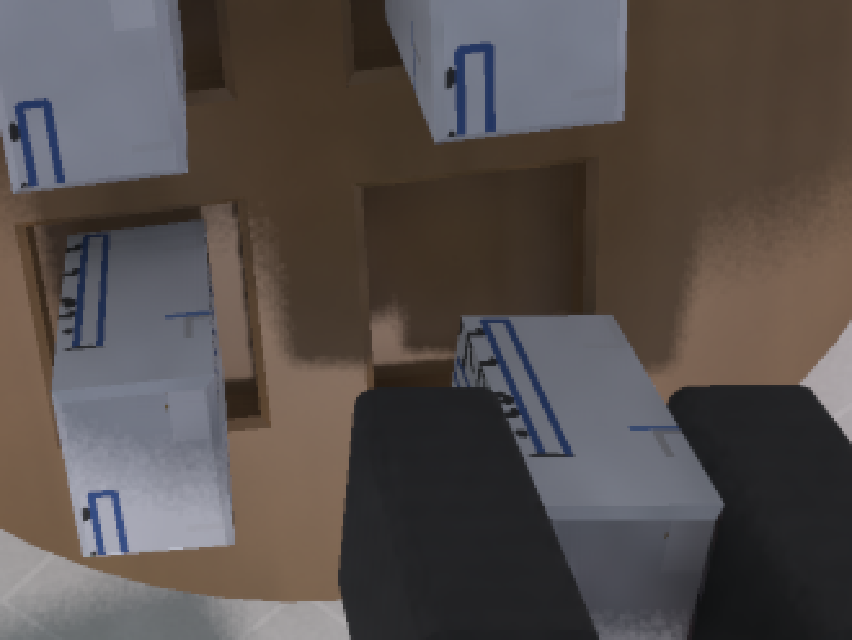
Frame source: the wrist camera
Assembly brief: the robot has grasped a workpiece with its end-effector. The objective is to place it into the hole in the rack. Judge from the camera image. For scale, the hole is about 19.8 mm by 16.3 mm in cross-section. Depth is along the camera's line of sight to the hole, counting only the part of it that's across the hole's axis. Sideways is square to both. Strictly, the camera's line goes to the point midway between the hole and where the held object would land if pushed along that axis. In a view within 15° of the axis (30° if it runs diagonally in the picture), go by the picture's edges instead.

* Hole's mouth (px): (477, 294)
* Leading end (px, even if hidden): (521, 394)
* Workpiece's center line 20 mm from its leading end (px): (598, 565)
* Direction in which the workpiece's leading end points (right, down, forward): [0.02, -0.50, 0.87]
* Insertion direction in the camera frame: [0.06, -0.51, 0.86]
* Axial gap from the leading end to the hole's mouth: 6 mm
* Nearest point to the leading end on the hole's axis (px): (492, 335)
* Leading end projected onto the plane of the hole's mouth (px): (505, 351)

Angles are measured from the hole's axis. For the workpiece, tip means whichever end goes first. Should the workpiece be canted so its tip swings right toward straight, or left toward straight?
Right

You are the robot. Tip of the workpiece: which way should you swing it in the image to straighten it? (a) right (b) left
a

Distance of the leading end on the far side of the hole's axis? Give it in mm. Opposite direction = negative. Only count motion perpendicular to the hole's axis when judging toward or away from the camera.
6

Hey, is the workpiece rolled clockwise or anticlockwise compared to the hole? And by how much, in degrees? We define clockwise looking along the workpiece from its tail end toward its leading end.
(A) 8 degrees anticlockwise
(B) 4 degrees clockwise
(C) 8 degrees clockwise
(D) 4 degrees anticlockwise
C
